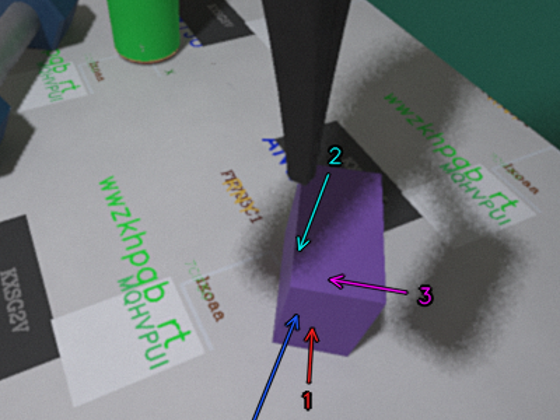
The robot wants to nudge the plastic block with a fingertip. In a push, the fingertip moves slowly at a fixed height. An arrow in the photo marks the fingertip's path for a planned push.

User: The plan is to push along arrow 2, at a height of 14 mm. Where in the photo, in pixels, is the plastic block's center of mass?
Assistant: (325, 260)

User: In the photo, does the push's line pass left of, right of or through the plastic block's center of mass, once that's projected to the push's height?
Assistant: Left of it

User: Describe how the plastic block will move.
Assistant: It slides, and turns counterclockwise by about 20° (seen from above).
